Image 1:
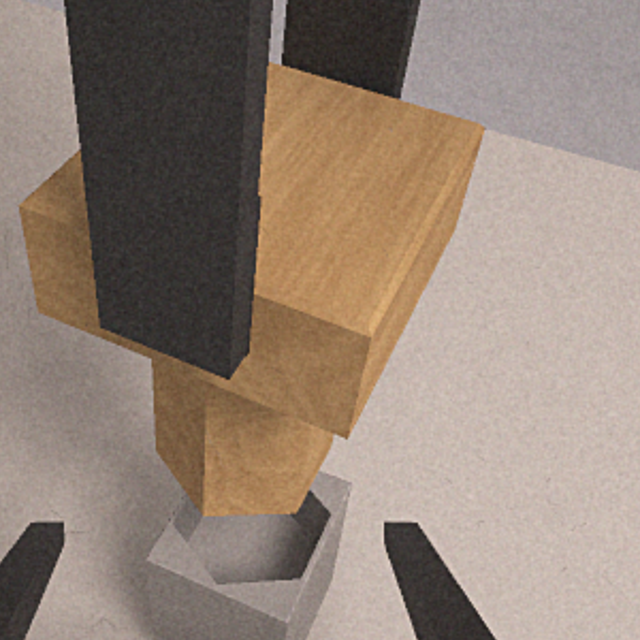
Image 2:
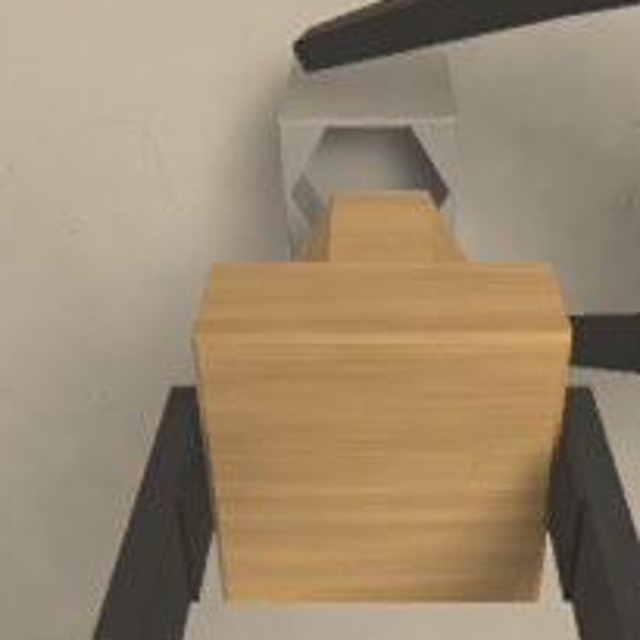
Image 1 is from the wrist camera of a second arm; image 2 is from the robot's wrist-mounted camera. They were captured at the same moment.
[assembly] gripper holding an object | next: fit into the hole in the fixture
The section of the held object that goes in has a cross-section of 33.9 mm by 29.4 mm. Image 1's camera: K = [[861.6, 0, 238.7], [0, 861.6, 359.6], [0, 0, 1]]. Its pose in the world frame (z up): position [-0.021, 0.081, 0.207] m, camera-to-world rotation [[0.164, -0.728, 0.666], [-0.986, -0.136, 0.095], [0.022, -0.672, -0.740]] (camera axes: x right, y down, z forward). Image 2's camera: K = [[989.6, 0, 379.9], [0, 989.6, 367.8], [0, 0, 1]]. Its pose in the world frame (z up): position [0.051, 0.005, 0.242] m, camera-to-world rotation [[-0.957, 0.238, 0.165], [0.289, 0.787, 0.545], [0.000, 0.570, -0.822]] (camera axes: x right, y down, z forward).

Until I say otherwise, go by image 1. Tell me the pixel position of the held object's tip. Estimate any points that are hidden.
(244, 452)

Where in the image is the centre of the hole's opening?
(252, 518)

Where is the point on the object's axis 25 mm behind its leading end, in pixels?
(251, 367)

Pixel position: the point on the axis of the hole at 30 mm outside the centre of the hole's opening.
(257, 434)

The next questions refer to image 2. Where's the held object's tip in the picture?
(381, 258)

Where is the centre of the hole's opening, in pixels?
(370, 193)

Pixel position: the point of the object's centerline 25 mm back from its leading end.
(381, 324)

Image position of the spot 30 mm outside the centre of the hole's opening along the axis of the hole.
(368, 260)

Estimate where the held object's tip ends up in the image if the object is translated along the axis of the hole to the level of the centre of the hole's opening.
(380, 200)

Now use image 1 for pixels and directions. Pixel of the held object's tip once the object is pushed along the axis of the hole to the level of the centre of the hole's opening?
(240, 524)

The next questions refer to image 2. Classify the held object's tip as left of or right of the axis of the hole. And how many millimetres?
2 mm right

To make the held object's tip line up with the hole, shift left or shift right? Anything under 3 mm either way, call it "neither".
neither

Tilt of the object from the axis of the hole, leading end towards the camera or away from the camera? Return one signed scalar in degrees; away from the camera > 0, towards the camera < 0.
1

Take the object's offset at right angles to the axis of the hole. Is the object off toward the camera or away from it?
away

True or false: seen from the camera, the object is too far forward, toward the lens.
False

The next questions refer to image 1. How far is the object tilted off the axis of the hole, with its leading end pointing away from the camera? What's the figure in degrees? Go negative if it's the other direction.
1
